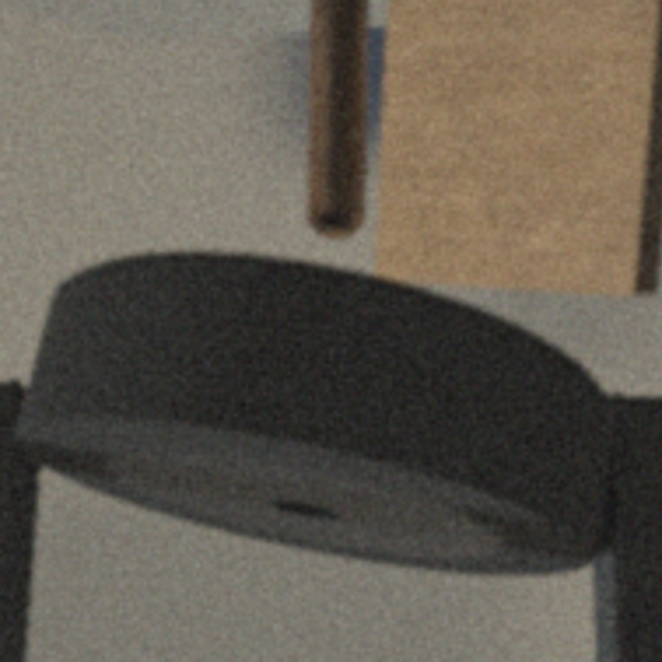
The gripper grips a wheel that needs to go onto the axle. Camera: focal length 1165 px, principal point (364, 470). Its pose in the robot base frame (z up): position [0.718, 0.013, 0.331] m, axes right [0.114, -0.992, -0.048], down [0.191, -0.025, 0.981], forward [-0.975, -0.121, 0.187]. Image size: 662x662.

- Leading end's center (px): (334, 368)
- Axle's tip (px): (336, 234)
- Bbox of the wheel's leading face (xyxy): [54, 244, 617, 452]
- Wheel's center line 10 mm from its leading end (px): (305, 506)
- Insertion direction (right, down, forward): [0.01, -0.99, 0.11]
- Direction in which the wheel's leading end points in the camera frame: [0.19, -0.96, 0.21]
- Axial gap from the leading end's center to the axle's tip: 11.5 mm
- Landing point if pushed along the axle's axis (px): (336, 208)
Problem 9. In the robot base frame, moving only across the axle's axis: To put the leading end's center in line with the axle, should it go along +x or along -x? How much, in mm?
5.7 mm -x
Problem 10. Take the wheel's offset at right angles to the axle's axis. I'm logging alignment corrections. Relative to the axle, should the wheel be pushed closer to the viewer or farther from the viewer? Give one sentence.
It should be pushed farther from the viewer.
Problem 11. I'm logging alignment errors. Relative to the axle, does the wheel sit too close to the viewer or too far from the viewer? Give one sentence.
It sits too close to the viewer.
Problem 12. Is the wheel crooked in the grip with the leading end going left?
No
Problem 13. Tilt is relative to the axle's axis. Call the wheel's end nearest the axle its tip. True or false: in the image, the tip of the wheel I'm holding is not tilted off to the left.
True
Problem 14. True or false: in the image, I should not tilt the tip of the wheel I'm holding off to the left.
False
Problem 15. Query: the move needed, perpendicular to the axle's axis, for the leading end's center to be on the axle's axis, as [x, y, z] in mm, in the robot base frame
[-5.7, -0.5, 1.8]
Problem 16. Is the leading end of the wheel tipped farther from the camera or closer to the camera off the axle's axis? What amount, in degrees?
6° farther
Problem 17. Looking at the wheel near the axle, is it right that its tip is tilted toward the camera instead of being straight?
No
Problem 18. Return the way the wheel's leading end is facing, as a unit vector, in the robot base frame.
[-0.37, -0.19, -0.91]
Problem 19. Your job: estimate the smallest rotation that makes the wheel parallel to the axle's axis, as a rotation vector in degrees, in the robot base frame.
[11, -5, -3]
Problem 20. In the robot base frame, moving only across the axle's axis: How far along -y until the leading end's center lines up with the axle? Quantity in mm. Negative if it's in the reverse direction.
+0.5
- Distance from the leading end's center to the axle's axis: 6.0 mm
